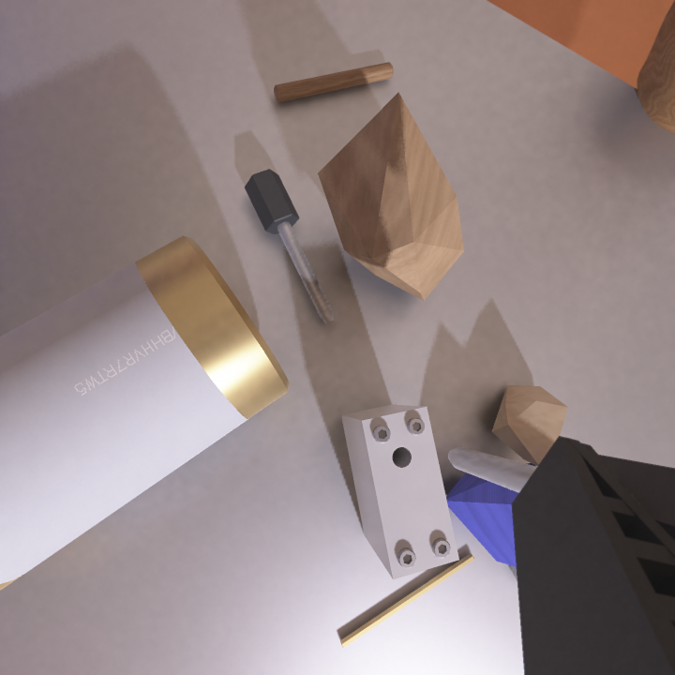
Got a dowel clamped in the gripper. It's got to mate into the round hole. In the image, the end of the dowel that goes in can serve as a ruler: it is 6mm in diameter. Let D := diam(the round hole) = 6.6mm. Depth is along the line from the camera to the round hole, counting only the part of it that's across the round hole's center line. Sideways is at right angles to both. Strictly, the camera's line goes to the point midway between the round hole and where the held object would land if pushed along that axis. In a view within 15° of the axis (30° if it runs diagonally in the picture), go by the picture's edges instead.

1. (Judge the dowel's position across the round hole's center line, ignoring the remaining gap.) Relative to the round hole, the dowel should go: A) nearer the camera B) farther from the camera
A
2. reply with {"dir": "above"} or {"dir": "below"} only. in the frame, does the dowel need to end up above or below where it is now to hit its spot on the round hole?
{"dir": "below"}
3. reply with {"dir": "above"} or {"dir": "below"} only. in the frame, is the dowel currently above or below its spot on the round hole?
{"dir": "above"}
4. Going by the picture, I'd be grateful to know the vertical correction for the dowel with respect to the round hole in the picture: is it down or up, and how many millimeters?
Down, 6.0 mm
